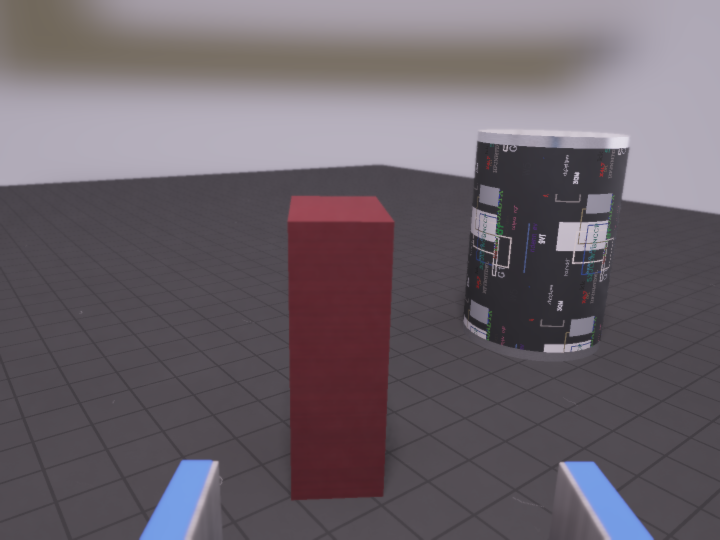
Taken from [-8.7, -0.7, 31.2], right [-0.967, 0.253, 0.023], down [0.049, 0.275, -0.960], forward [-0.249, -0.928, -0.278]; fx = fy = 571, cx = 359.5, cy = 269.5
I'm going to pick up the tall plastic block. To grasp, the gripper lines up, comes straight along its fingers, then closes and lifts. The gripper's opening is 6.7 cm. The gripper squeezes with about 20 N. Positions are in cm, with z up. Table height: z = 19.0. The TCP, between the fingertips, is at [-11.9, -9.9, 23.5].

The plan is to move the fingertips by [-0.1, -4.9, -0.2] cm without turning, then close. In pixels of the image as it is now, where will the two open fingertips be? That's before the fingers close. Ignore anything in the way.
[218, 393] and [456, 395]

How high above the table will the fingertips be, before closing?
4.3 cm

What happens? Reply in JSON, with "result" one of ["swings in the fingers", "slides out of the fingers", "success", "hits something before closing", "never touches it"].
{"result": "never touches it"}
